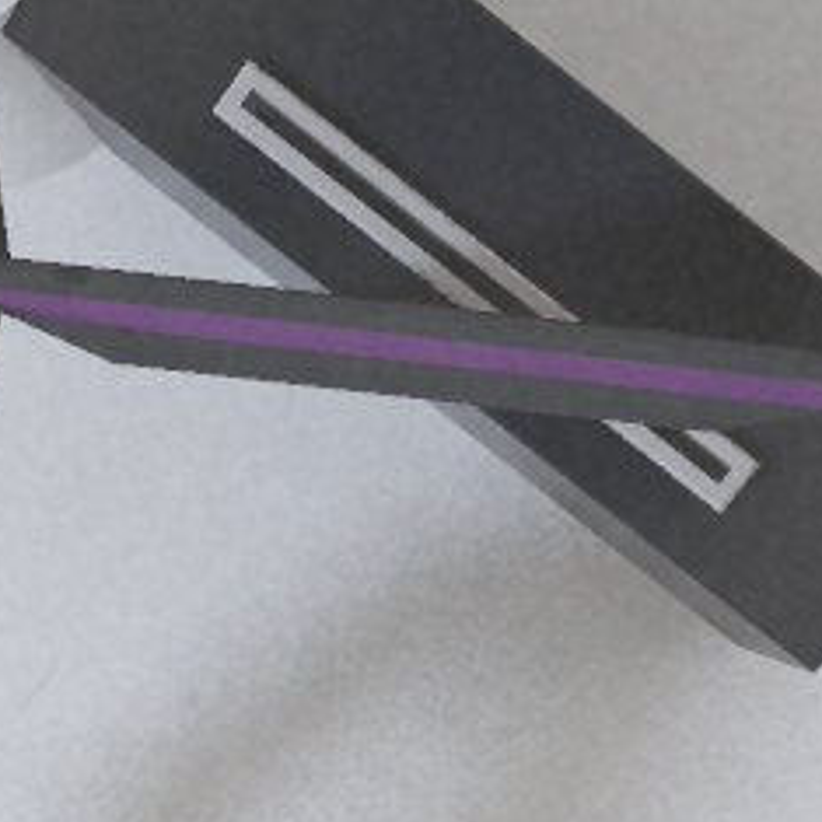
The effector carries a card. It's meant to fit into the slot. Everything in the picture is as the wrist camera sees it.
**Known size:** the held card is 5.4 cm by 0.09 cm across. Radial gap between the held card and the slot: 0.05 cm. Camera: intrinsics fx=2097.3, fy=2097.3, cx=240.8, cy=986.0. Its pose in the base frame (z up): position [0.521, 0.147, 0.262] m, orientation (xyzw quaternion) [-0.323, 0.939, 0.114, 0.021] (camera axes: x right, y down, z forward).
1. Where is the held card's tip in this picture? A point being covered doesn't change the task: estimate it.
(410, 393)

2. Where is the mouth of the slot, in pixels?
(487, 287)

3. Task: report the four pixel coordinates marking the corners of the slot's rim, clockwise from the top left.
(256, 90), (728, 464), (715, 481), (243, 108)

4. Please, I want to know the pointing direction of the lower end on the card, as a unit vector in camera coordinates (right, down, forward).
[0.07, -0.23, 0.97]

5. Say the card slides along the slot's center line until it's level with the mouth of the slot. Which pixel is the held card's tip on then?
(412, 395)

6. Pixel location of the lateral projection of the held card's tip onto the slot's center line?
(487, 283)

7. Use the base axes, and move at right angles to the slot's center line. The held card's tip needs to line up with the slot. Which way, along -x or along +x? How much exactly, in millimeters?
+x, 0.4 mm

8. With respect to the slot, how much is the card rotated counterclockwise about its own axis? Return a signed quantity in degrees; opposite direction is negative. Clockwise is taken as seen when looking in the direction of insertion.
31

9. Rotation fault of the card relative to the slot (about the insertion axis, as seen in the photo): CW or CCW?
CCW

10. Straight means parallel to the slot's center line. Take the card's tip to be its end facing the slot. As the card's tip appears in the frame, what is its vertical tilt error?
Tip tilted up

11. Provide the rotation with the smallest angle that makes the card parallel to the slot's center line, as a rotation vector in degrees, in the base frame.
[0, 3, 0]

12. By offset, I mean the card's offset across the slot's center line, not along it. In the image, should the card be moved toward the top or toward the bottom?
Top

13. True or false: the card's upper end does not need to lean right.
true

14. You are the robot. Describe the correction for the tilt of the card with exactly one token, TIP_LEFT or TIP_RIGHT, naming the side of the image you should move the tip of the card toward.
TIP_RIGHT

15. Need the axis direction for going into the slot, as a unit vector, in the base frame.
[0.00, 0.00, -1.00]

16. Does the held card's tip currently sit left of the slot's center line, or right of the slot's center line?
left
